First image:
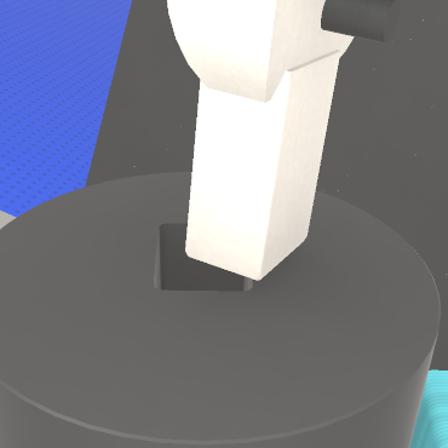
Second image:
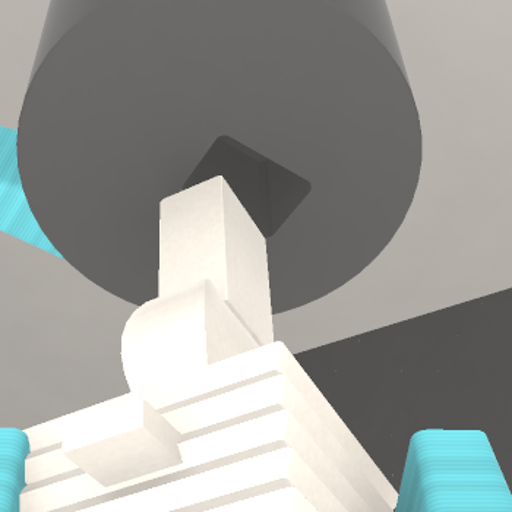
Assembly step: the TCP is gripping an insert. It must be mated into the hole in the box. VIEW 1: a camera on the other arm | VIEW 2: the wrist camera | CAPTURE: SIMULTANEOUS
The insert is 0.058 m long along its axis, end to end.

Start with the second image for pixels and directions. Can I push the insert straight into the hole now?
No. Tilt the insert's rear end 6° closer to the camera, pivoting on its leading end. Twist it 30° counterclockwise, as seen from its rear end. Move the insert 4.6 mm right and 3.2 mm closer to the camera. Then slide it straight in.
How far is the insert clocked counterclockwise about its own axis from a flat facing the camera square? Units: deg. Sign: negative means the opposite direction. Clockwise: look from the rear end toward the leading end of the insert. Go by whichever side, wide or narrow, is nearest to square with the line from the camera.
27
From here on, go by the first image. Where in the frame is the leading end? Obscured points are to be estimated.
(247, 248)
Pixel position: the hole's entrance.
(203, 254)
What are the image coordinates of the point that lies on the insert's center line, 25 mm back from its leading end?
(278, 24)
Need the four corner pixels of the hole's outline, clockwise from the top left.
(159, 222), (247, 224), (253, 291), (152, 290)
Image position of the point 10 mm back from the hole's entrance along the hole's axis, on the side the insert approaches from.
(204, 179)
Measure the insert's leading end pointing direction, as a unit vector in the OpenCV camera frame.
[-0.12, 0.84, 0.53]
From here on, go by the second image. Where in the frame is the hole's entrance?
(246, 188)
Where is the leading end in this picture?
(213, 218)
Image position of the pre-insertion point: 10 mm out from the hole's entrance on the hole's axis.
(248, 233)
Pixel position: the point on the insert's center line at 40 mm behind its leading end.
(222, 464)
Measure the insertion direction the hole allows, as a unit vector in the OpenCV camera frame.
[-0.03, -0.73, 0.68]
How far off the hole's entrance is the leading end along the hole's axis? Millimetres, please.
2.3 mm
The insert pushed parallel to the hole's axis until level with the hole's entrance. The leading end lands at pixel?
(213, 208)
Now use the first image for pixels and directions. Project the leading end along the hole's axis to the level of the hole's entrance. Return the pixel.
(247, 264)
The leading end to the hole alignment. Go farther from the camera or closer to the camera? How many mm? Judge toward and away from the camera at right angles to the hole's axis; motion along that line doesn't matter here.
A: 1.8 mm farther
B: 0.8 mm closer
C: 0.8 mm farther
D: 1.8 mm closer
A
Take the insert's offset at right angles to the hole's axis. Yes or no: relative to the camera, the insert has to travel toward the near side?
No
